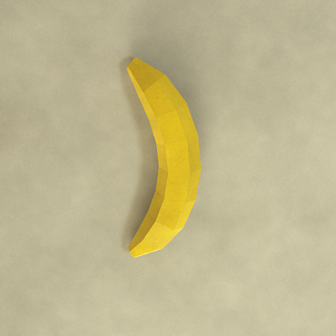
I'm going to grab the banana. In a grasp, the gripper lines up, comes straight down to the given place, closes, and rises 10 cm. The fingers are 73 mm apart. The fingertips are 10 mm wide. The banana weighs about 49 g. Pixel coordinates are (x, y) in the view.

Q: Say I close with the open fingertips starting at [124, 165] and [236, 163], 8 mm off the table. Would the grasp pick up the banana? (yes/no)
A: yes
